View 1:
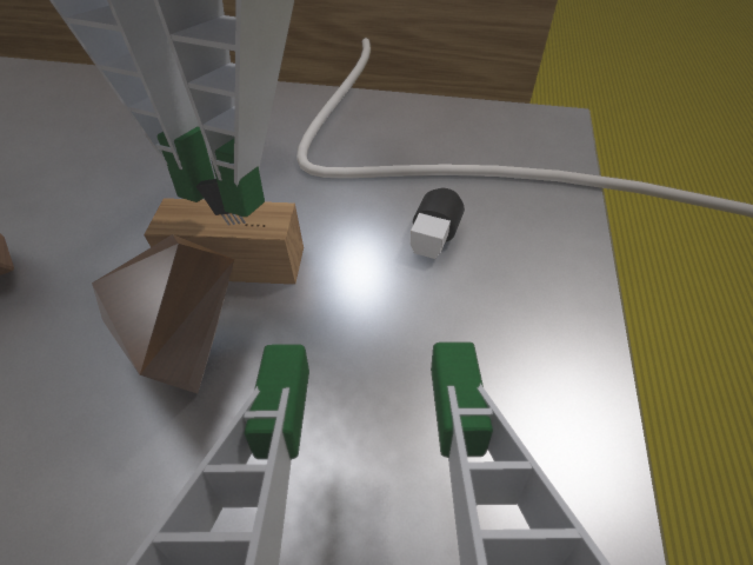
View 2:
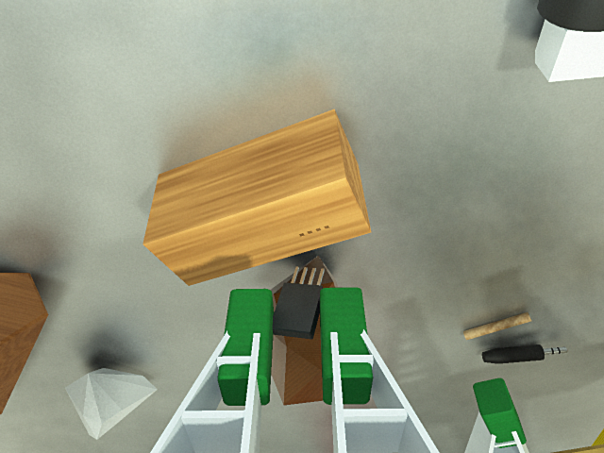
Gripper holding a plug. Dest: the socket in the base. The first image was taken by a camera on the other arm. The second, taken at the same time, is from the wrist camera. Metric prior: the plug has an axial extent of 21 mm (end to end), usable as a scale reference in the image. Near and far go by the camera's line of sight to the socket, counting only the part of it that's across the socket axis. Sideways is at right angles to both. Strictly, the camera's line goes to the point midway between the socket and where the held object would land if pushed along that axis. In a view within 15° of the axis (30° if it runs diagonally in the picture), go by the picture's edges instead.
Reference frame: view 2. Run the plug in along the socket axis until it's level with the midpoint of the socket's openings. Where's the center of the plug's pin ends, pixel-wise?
(308, 248)
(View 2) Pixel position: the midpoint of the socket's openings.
(314, 231)
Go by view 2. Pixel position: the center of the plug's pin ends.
(310, 268)
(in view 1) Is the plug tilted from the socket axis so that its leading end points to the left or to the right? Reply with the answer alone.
right
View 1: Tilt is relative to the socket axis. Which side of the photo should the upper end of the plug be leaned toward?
The right.
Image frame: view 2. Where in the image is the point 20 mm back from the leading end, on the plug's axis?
(291, 330)
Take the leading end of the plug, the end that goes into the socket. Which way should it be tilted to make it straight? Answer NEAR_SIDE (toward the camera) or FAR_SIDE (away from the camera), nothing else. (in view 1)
FAR_SIDE
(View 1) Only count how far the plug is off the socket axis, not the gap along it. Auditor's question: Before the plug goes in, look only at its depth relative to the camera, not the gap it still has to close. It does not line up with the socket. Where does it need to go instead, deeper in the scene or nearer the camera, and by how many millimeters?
Deeper in the scene, 4.1 mm
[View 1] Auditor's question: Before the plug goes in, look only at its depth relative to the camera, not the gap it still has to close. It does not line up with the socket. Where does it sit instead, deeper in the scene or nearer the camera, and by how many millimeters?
Nearer the camera, 4.1 mm
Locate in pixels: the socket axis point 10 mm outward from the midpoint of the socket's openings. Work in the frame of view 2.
(316, 259)
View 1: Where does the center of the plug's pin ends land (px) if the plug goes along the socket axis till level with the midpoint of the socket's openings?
(241, 236)
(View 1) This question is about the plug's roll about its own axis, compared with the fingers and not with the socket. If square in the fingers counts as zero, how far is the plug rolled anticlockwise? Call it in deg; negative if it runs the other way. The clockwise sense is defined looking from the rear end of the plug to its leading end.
13
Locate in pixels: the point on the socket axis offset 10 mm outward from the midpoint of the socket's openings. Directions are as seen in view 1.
(249, 207)
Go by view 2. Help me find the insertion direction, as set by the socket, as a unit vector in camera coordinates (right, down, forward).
[-0.05, -0.75, 0.66]
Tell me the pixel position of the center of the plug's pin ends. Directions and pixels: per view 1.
(236, 223)
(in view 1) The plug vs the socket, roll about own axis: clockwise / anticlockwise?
clockwise
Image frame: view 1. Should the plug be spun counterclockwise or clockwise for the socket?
Counterclockwise
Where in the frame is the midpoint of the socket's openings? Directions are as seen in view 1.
(254, 225)
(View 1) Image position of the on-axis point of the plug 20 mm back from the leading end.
(210, 183)
